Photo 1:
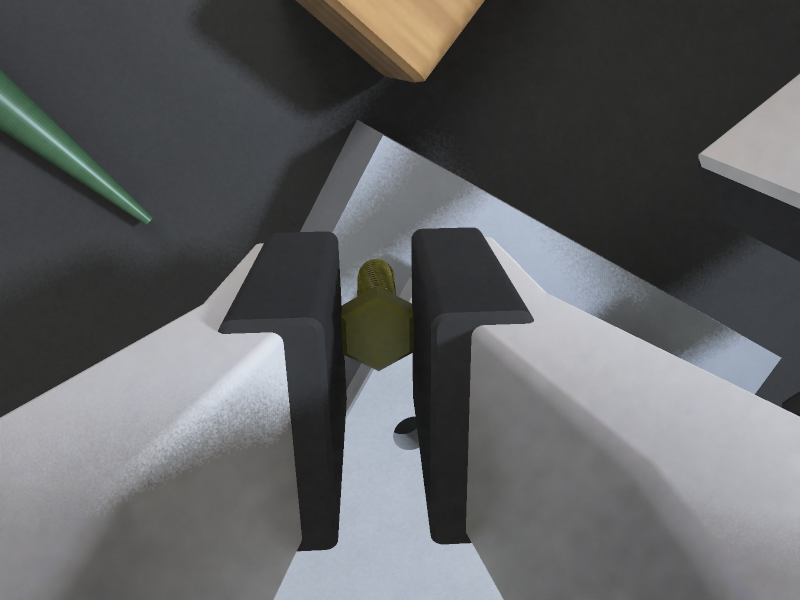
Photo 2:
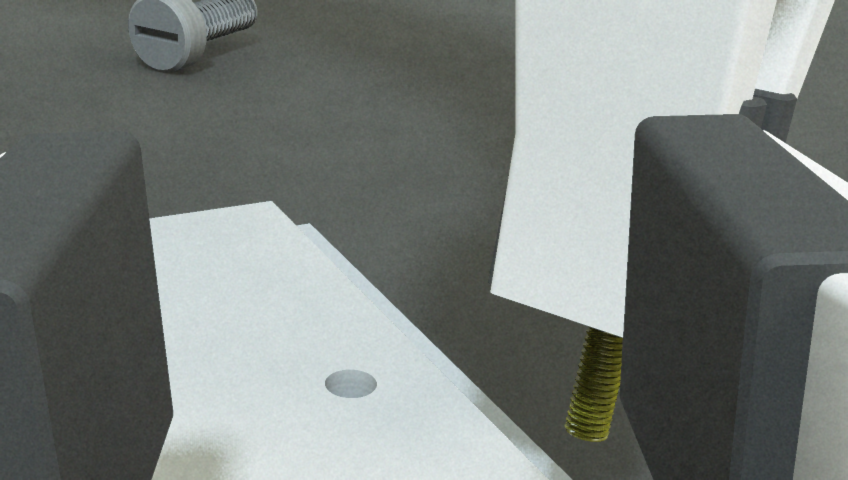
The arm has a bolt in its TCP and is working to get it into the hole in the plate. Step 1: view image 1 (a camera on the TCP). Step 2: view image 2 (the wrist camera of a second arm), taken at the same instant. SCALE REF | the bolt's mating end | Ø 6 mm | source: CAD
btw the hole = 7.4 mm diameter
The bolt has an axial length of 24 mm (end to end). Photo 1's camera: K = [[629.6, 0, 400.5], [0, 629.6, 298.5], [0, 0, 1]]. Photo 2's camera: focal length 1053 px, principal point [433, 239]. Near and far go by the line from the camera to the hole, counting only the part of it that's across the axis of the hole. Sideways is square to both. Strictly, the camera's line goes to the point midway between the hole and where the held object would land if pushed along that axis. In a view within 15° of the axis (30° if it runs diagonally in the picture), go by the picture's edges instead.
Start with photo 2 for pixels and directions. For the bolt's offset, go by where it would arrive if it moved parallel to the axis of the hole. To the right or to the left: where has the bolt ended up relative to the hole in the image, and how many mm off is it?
To the right, 32.7 mm

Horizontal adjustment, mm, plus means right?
-32.7 mm

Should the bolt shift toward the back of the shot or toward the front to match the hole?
Toward the back

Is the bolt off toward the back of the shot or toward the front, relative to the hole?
Toward the front

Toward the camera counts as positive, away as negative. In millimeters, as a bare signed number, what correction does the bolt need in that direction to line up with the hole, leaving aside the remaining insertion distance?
-8.6

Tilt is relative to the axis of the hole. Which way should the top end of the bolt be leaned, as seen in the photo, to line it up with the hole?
Left

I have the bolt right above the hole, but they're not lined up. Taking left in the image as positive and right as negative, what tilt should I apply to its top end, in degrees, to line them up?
5°

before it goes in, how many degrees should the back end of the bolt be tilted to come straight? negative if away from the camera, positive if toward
+10°
